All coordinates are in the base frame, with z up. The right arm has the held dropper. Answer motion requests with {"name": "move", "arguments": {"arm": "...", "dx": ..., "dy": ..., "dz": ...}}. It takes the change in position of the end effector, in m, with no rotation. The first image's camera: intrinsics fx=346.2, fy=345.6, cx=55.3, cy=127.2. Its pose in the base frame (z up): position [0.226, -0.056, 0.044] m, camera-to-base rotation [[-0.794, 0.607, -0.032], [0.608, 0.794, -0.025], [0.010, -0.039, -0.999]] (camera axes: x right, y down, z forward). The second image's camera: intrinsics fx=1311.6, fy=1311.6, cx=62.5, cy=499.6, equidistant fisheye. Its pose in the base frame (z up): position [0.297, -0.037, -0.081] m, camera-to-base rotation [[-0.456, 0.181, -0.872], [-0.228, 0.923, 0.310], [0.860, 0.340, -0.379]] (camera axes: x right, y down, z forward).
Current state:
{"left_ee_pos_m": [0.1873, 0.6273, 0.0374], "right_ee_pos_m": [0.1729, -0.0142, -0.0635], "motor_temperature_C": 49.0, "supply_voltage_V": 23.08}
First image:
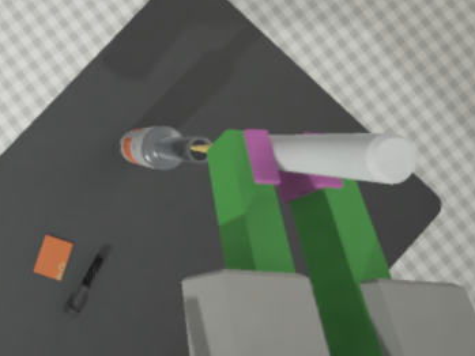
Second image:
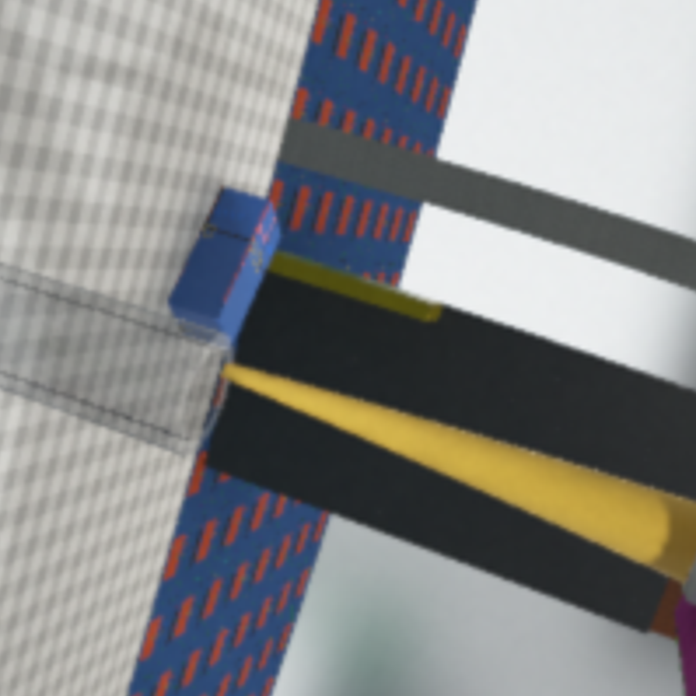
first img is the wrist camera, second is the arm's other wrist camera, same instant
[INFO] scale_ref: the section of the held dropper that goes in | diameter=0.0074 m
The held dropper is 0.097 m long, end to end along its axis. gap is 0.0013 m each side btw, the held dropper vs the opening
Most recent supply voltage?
23.08 V

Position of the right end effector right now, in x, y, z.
[0.1729, -0.0142, -0.0635]

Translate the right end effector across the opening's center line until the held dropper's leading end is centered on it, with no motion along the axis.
{"name": "move", "arguments": {"arm": "right", "dx": -0.0033, "dy": 0.0039, "dz": 0.0000}}
